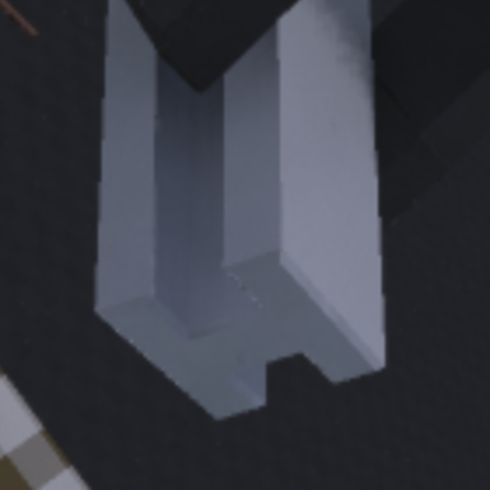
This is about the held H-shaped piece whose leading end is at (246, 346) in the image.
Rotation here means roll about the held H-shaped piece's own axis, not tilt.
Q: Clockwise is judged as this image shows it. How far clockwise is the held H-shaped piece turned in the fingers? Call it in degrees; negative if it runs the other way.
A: 6
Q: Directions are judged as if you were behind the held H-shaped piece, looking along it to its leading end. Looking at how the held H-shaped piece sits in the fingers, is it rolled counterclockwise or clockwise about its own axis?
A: counterclockwise
